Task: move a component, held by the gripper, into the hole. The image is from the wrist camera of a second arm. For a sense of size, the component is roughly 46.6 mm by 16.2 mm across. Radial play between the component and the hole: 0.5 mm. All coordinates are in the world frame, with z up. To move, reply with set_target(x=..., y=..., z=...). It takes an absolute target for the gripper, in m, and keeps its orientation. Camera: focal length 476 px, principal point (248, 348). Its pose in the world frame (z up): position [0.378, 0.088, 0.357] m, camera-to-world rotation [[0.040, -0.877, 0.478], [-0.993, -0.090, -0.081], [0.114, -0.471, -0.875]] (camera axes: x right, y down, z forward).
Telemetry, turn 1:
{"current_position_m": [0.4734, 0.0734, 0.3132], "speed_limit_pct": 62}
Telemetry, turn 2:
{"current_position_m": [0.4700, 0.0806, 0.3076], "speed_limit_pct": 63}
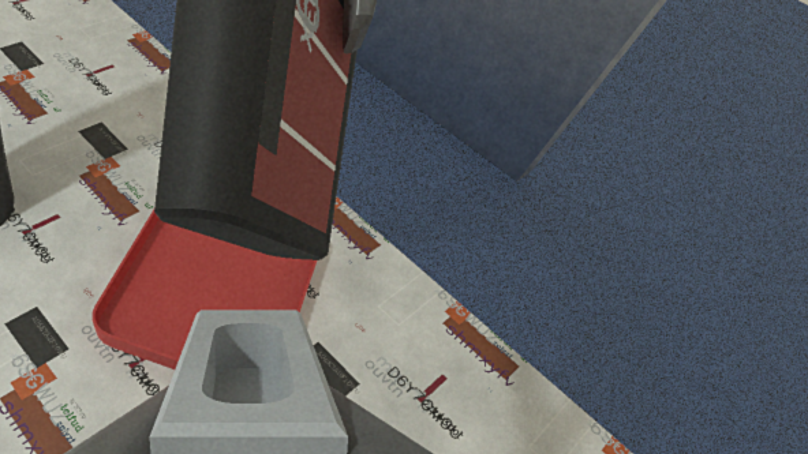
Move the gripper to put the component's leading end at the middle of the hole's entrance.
set_target(x=0.4562, y=0.0787, z=0.2873)

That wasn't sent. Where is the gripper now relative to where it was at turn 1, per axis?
[-0.0034, 0.0072, -0.0056]

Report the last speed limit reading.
63%
